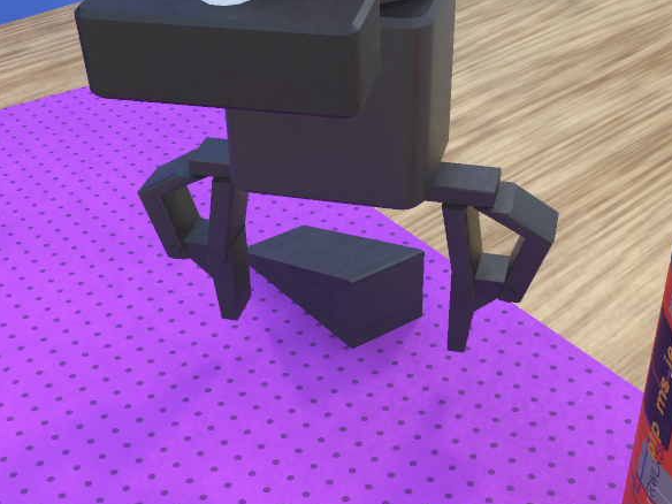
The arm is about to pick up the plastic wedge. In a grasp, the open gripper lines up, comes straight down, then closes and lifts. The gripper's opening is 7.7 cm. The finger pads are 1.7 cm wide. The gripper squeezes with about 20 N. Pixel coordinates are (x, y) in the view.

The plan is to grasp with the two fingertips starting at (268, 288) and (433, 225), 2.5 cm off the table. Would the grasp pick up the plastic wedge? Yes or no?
Yes
